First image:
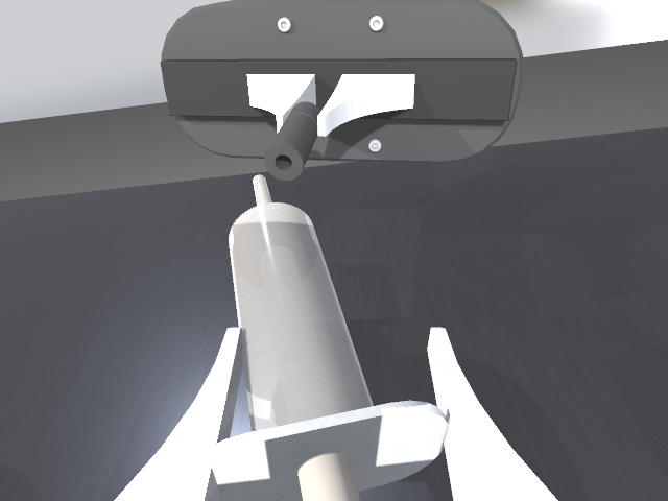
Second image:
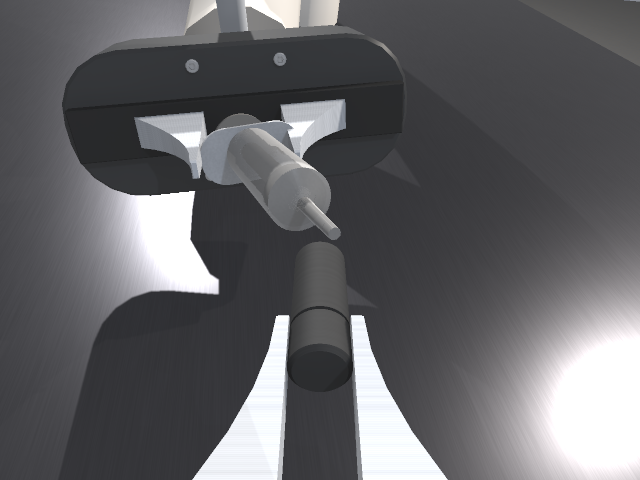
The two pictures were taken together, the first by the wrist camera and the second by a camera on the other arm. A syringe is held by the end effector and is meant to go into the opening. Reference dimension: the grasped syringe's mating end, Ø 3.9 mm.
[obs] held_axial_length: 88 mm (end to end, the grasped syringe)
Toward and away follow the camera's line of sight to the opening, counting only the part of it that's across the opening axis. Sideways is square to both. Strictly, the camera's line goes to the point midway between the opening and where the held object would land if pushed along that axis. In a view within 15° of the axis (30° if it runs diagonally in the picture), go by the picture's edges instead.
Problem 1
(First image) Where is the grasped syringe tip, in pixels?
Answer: [259, 180]
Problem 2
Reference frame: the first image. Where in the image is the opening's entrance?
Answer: [283, 162]
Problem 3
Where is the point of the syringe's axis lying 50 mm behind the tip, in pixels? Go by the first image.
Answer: [294, 336]
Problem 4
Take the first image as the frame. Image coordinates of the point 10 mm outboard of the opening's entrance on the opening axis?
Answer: [273, 181]
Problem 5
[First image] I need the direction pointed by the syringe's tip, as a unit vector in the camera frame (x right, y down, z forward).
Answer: [-0.23, -0.63, 0.74]
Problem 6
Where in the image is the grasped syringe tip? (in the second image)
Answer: [334, 233]
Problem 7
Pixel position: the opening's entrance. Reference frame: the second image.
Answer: [319, 262]
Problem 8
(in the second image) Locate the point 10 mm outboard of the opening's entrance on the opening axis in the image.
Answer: [319, 238]
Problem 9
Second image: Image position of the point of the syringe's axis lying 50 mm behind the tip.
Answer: [270, 171]
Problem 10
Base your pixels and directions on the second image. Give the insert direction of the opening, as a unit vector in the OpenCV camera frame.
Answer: [0.00, 0.51, -0.86]
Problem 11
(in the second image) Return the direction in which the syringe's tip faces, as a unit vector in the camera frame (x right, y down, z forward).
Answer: [0.38, 0.40, -0.83]
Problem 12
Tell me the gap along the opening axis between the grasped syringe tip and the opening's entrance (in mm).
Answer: 10.9 mm
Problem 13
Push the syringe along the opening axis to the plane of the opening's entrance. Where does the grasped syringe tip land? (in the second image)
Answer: [335, 260]
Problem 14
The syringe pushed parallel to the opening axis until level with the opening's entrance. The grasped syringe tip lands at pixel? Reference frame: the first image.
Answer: [270, 160]
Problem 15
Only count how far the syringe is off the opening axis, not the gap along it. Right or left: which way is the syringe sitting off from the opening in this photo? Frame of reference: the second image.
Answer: right
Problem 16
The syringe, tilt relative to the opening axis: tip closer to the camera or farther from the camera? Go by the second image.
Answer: Closer
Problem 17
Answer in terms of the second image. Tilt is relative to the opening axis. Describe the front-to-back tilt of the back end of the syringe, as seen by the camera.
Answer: Leaning away from the camera
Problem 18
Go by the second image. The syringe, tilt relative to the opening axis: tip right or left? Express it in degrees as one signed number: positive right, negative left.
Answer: 22.3
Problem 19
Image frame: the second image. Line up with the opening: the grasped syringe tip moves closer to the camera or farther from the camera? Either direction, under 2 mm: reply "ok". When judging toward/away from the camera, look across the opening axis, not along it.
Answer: ok
